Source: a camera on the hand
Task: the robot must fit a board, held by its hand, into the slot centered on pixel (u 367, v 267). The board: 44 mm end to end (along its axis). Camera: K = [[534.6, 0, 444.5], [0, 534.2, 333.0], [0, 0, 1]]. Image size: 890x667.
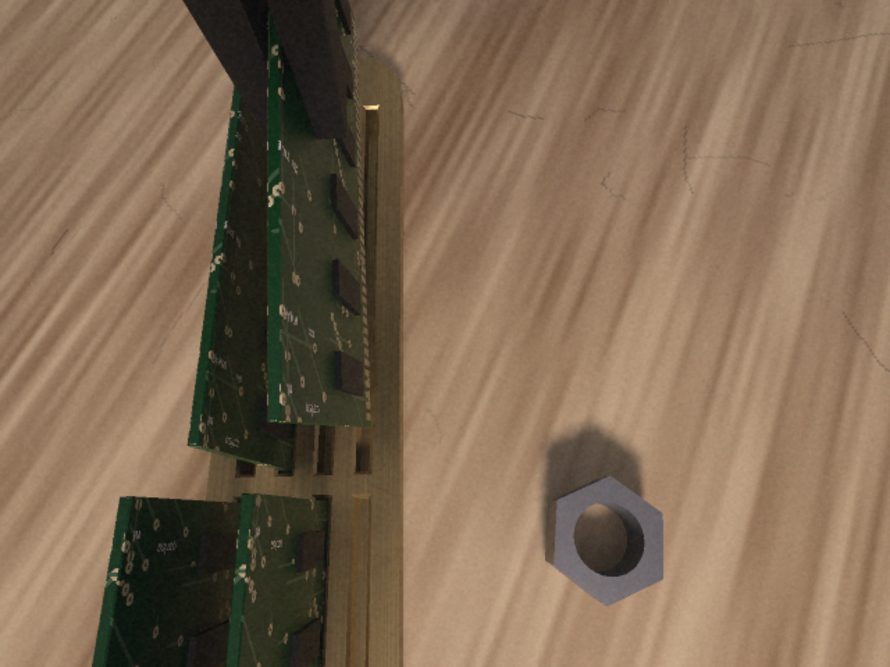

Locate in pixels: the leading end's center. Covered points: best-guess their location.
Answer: [359, 211]
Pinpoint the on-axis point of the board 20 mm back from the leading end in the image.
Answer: [331, 161]
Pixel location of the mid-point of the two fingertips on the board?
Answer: [308, 111]
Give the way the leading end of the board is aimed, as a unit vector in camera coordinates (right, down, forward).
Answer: [0.08, 0.19, 0.98]
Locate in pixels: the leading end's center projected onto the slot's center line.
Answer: [356, 239]
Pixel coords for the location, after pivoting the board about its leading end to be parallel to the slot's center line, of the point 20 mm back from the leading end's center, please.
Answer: [339, 145]
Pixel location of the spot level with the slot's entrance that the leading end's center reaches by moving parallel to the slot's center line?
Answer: [369, 241]
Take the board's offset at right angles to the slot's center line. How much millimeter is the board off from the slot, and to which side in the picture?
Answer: 2.3 mm to the right
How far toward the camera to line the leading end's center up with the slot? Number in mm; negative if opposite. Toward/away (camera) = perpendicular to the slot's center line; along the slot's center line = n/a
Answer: 5.9
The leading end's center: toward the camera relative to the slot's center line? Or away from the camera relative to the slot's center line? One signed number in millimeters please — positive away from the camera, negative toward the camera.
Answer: 5.9
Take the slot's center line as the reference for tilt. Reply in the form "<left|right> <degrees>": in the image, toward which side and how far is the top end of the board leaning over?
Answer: left 6
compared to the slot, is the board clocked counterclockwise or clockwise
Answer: counterclockwise
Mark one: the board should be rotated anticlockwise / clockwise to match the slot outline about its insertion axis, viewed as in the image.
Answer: clockwise
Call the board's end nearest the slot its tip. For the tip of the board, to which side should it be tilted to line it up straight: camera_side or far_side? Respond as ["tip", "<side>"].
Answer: ["tip", "camera_side"]
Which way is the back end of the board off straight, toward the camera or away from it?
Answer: Toward the camera, by 7°.
